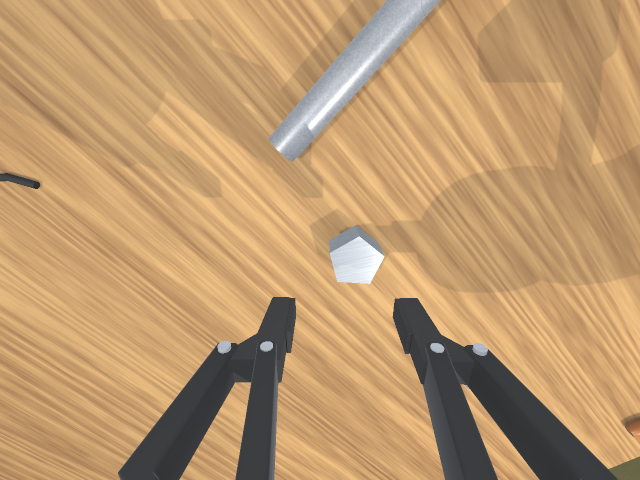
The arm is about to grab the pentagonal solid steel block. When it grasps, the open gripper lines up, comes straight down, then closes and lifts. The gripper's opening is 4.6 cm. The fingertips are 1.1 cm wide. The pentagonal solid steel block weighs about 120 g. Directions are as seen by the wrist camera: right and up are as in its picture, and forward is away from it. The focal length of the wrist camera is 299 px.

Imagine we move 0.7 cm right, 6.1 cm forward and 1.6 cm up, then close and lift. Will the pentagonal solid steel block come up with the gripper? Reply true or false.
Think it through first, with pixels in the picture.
Open fingertips: (312, 262) and (381, 263)
Their height above the table: 0.7 cm
Way in: clear.
The fingers overlap it by 1.3 cm from their tips.
Width at the pads: 2.8 cm
Once gripped, the pads press on it about 20° from head-on.
Weight: about 120 g
Center of mass: (354, 255), 0.7 cm horizontally from the middle of where it's gripped
The pads can hold that.
Answer: true

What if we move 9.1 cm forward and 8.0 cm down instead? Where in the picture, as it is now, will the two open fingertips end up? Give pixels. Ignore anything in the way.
(305, 383) and (364, 384)

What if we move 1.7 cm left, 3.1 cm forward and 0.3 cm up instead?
(270, 290) and (350, 290)

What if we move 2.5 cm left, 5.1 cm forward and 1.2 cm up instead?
(264, 270) and (335, 271)

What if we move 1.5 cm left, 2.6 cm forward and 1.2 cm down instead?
(273, 317) and (355, 317)

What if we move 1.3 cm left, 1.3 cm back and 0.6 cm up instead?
(263, 300) and (370, 301)

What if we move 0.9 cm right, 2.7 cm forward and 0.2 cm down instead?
(316, 300) and (398, 301)

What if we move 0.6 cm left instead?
(283, 306) and (381, 307)

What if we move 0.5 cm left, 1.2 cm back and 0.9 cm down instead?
(281, 335) and (388, 336)
